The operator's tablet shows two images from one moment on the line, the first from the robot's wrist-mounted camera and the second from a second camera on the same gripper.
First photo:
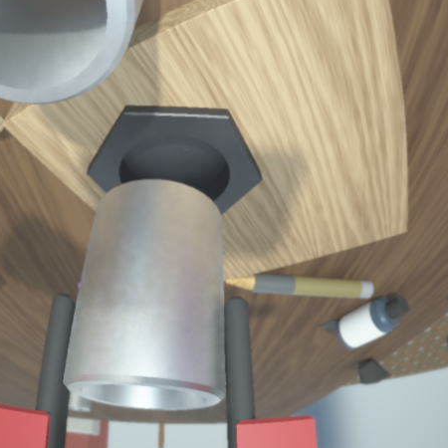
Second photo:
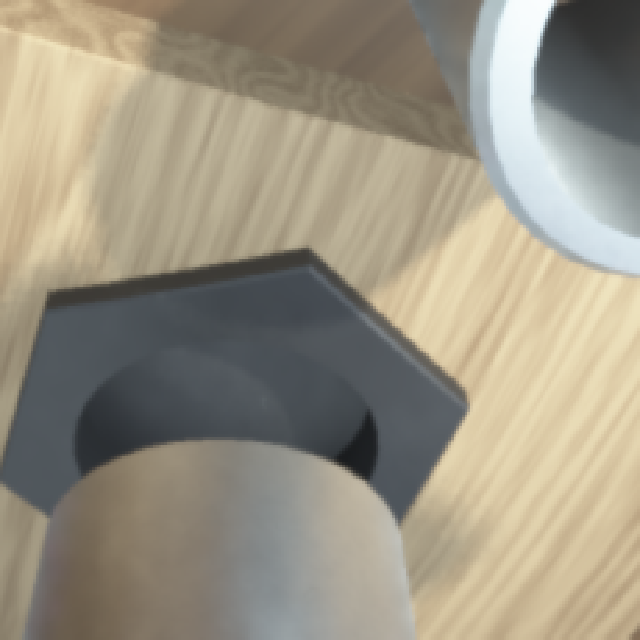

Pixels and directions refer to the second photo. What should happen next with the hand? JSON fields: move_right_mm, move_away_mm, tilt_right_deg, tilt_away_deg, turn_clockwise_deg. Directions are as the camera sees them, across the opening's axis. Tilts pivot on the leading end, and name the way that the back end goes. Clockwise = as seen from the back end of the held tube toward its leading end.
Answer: {"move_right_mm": 0.2, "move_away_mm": 5.0, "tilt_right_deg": 1, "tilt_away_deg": 2, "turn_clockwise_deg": 0}
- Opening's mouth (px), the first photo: (174, 177)
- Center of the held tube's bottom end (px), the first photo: (158, 223)
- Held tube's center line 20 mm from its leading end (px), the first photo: (152, 289)
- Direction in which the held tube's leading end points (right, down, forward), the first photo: [0.03, -0.79, 0.62]
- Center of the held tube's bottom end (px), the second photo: (222, 565)
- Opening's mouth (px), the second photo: (226, 456)
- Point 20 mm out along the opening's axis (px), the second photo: (224, 592)
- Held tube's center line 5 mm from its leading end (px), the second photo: (221, 604)
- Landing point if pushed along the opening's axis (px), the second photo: (224, 425)
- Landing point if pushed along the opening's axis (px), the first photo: (162, 169)

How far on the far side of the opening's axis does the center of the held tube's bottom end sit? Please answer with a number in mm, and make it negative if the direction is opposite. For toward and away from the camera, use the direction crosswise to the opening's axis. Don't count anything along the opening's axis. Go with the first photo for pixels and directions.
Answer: -3.2

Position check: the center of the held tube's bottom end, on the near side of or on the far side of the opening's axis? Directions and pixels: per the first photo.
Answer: Near side
